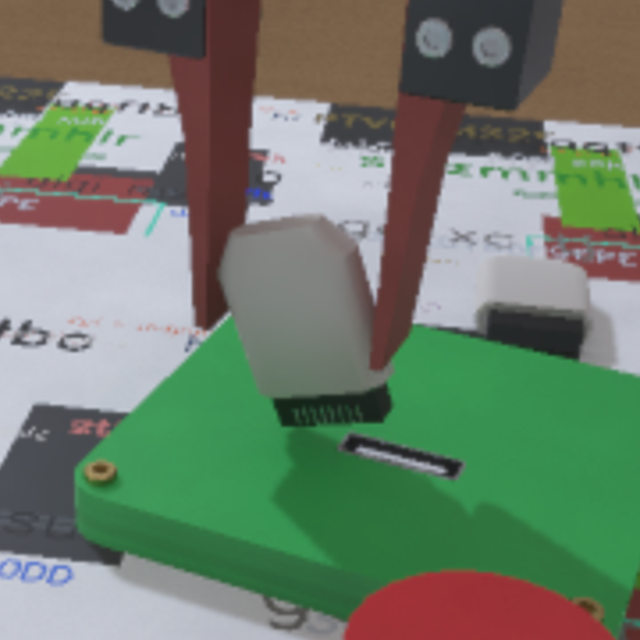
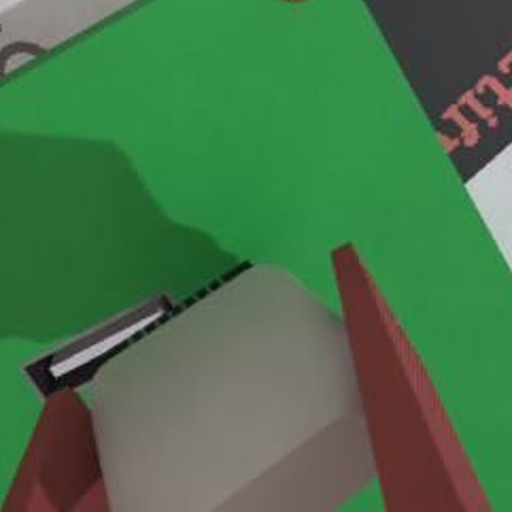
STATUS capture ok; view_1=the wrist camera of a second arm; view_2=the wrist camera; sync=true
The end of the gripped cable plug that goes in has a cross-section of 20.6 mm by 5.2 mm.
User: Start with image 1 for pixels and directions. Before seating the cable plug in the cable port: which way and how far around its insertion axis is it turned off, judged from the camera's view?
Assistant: clockwise 3°

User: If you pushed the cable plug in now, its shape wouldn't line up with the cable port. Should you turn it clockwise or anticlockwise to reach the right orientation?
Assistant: Turn it anticlockwise.

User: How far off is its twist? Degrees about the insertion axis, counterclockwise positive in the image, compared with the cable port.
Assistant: -3

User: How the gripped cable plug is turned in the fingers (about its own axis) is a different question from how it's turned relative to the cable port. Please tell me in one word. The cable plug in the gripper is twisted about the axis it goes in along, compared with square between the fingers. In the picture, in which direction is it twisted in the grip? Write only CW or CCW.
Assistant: CW

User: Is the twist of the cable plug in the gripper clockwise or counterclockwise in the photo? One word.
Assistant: clockwise

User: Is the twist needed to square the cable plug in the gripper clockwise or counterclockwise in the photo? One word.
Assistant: counterclockwise

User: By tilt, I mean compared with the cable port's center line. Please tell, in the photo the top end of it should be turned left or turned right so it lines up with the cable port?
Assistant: right

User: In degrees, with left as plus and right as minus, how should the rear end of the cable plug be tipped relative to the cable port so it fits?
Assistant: -21°

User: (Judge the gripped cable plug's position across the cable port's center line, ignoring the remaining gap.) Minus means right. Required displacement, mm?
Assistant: -12.2 mm

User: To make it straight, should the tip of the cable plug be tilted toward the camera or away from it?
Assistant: The tip should be tilted 3° away from the camera.

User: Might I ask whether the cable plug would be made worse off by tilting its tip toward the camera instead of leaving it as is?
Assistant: Yes

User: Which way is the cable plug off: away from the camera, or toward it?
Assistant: away
